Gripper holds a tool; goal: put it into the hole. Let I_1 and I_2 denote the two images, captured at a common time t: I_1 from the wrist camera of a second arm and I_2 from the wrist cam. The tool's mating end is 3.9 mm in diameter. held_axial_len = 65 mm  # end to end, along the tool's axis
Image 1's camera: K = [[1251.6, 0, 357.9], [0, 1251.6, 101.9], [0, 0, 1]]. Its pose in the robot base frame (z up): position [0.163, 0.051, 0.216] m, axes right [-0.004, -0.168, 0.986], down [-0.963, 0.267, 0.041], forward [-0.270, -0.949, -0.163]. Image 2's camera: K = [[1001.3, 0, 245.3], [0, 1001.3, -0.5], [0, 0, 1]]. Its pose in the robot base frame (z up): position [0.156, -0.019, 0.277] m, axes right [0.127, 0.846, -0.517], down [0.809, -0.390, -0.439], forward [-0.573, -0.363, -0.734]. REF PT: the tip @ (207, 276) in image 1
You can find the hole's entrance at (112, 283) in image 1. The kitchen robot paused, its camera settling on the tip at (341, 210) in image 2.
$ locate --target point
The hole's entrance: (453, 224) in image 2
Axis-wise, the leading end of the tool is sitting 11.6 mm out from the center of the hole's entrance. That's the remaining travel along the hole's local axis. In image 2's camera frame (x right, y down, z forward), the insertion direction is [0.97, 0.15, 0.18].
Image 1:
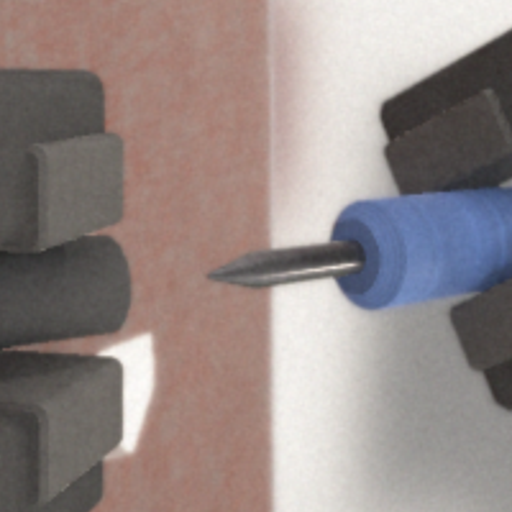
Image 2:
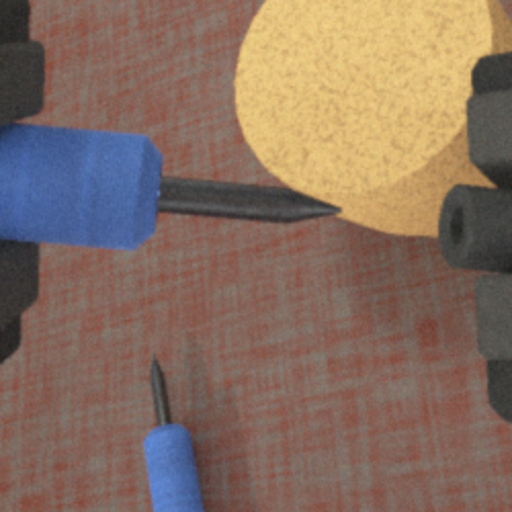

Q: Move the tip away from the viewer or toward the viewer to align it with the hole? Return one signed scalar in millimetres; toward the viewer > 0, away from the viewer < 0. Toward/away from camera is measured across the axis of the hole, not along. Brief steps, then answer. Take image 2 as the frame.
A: Image 2: tip at (341, 210), hole at (453, 224)
Image 1: tip at (207, 276), hole at (112, 283)
Let g be the gap along the axis, d the offset away from image 2's camera, and s the offset downward in image 2
s ≈ -0.1 mm
In image 2 it looks 12.0 mm out along the axis: 0.92 g + 0.39 d = 12.0
In image 1 it looks 9.2 mm out along the axis: 0.91 g - 0.41 d - 0.03 s = 9.2
Solving: g = 11.6 mm, d = 3.4 mm
Answer: 3.4
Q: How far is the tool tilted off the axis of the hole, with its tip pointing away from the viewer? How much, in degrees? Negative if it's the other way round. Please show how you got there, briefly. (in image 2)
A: If it were straight, the tool would be seen about 73° from end-on
It's seen about 81° from end-on
Its back end leans 81 - 73 = 8° away from the viewer, so its tip points toward the viewer
Answer: -8
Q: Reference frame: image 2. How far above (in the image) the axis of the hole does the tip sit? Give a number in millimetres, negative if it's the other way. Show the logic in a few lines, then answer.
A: Tip at (341, 210), hole at (453, 224)
Gap along the axis ≈ 11.6 mm
Pushed straight in, it lands at (441, 222)
Its miss has a component of 1.0 px toward the top of the picture
Scale that way ≈ 9.31 px/mm
Offset = 1.0 / 9.31 = 0.1 mm
Answer: 0.1
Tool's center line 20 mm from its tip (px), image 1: (353, 256)
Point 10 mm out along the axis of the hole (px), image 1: (208, 272)
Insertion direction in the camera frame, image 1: [-0.81, 0.02, -0.59]
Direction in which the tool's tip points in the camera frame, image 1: [-0.72, 0.01, -0.70]
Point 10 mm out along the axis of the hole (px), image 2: (364, 214)
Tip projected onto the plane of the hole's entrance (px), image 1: (97, 289)
